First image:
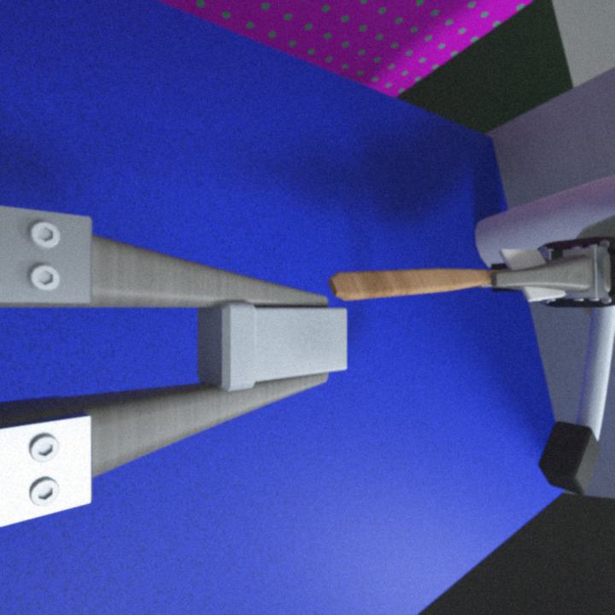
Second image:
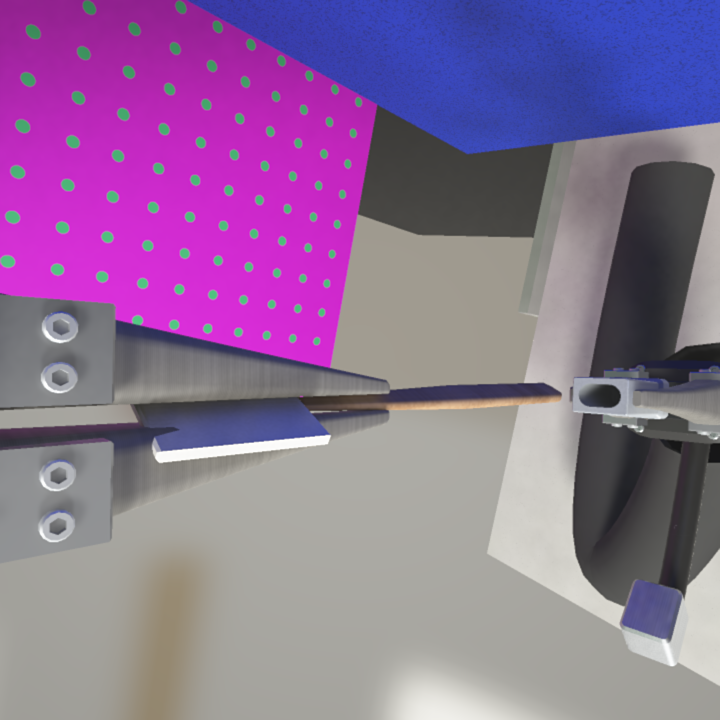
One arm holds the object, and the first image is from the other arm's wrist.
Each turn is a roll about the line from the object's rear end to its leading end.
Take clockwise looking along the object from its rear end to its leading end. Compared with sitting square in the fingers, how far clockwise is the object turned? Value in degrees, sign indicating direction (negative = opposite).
29
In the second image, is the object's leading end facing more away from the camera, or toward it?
Away
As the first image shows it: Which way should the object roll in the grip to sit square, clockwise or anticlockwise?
Clockwise
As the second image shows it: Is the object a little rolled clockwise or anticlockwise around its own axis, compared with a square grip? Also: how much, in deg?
29° clockwise
